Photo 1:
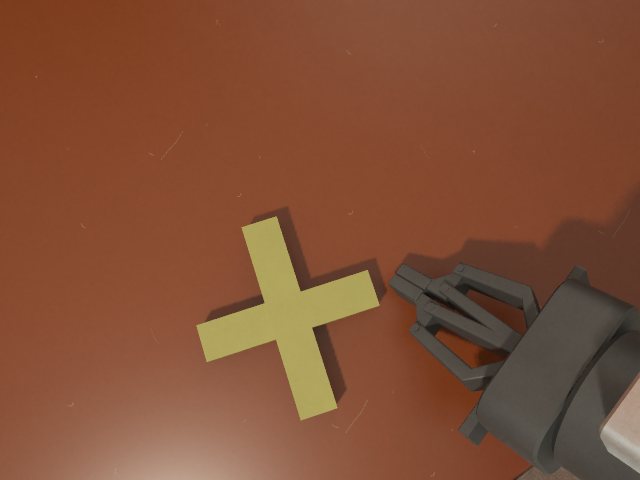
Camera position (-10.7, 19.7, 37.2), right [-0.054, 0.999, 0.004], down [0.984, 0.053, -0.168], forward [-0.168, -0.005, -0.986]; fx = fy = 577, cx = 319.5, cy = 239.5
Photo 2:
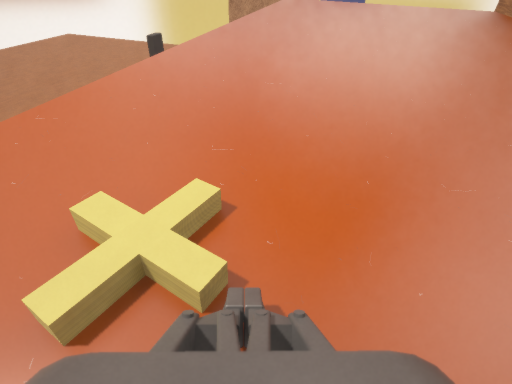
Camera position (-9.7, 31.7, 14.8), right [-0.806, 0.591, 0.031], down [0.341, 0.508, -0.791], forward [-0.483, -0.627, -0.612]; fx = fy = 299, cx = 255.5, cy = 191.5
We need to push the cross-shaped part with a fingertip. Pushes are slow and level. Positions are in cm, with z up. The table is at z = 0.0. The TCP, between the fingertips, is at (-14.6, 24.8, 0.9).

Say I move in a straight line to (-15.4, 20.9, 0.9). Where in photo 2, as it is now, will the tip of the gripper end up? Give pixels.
(218, 250)

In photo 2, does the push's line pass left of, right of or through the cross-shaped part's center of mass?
Right of it

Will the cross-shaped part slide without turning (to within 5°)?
No

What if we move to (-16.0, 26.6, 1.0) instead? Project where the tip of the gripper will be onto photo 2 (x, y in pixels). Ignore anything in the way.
(288, 317)
